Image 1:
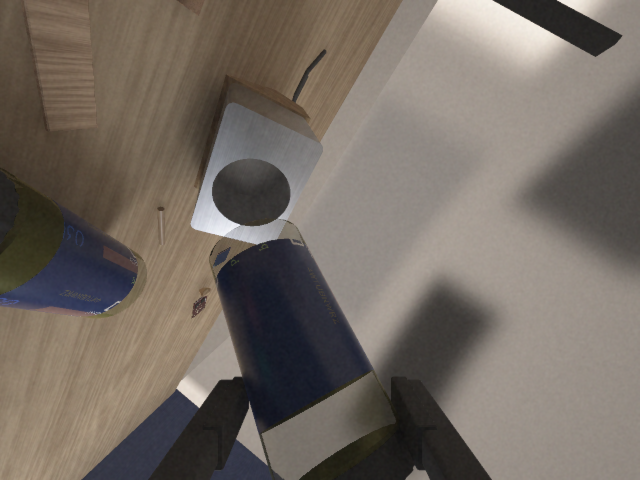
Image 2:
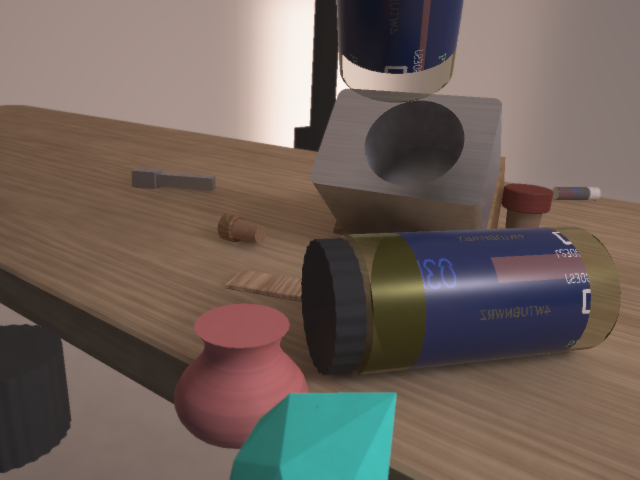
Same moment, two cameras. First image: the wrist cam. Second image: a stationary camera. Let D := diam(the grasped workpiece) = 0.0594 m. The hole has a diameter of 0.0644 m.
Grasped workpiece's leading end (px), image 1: [256, 248]
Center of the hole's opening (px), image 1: [252, 195]
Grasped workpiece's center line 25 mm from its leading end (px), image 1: [269, 280]
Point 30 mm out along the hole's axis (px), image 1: [254, 215]
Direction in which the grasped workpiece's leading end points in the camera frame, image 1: [-0.44, -0.75, 0.49]
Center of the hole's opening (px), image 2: [413, 141]
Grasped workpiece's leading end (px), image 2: [395, 70]
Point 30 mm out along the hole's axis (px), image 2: [406, 114]
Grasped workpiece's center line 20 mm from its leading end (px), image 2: [397, 35]
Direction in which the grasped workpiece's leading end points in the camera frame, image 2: [0.06, 0.63, 0.77]
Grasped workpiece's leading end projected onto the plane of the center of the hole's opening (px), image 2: [412, 141]
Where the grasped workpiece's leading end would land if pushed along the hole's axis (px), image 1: [252, 195]

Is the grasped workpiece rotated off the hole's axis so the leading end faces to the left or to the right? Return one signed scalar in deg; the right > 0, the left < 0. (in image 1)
-15

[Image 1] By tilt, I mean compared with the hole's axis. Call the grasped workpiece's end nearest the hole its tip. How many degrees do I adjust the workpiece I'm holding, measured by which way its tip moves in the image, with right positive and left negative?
15°

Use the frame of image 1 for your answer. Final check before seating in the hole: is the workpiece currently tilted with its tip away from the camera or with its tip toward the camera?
It is tilted with its tip 14° toward the camera.

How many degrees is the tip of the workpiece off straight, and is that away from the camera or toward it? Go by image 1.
14°, toward the camera
